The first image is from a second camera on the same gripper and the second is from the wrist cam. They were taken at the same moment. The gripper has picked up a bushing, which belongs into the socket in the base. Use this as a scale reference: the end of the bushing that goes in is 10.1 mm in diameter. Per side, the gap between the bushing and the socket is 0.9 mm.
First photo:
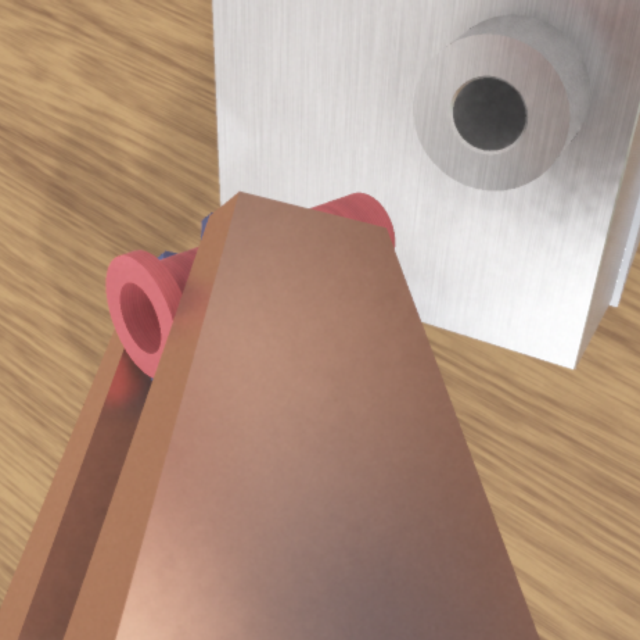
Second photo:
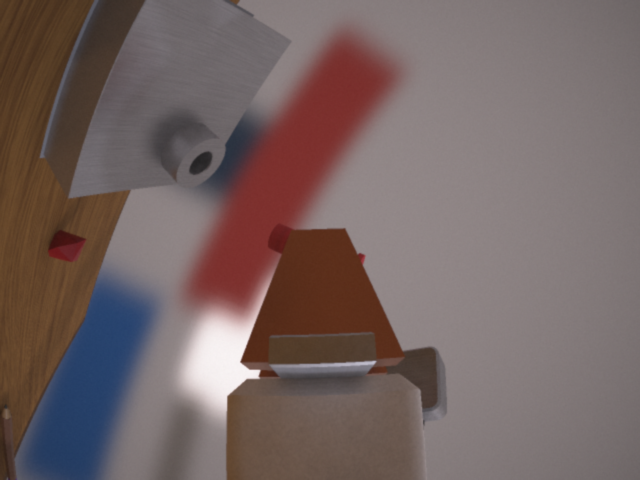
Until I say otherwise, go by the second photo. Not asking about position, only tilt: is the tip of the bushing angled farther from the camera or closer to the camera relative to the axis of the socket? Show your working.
If it were straight, the bushing would be seen about 75° from end-on
It's seen about 69° from end-on
Its tail end leans 75 - 69 = 6° closer to the camera, so its tip points farther from the camera
Answer: farther
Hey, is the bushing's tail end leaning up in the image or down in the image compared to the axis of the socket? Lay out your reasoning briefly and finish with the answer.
Tip at (275, 236)
10 mm back along its center line: (298, 246)
If it were straight, that would be at (294, 254)
The difference has a component of 8.7 px up in the image
At about 2.77 px/mm, that's 8.7 / 2.77 = 3.1 mm
Its tail end leans asin(3.1 / 10) = 18° that way, so its tip points down in the image
Answer: up
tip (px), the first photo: (365, 232)
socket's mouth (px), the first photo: (487, 116)
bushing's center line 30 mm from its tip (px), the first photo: (164, 309)
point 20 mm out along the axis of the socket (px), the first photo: (439, 162)
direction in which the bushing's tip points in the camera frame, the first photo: [0.78, -0.33, 0.52]
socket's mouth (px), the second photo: (201, 163)
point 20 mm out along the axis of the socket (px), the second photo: (232, 194)
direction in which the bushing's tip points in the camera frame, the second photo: [-0.89, -0.39, 0.24]
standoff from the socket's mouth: 44.1 mm
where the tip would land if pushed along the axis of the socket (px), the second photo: (201, 164)
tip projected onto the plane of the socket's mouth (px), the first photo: (487, 115)
